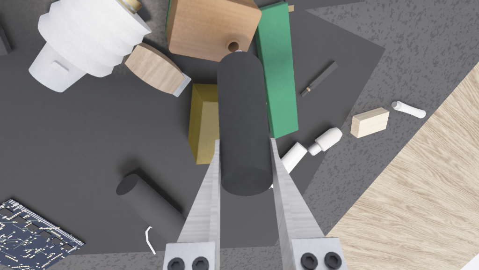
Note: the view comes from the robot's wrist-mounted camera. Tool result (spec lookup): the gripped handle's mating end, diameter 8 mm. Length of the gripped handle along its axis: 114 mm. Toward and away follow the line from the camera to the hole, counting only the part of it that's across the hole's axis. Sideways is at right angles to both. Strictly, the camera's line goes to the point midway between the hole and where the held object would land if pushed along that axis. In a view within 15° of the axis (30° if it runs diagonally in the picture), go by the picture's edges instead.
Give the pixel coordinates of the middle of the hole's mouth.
(233, 47)
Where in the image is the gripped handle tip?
(238, 54)
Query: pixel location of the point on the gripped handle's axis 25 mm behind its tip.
(240, 73)
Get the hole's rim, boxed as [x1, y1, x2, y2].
[228, 41, 238, 52]
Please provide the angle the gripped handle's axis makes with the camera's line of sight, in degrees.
31
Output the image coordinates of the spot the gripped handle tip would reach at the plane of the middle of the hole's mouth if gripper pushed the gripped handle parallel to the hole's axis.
(236, 49)
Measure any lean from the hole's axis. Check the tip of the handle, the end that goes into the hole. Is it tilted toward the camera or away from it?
Away from it
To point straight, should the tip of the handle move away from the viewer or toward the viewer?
toward
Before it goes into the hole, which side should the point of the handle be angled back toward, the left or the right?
It should be angled back toward the left.
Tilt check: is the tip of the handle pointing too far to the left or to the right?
right
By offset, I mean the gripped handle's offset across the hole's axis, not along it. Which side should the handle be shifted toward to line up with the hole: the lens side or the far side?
the lens side
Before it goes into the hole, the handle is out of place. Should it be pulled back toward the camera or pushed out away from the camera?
Pulled back
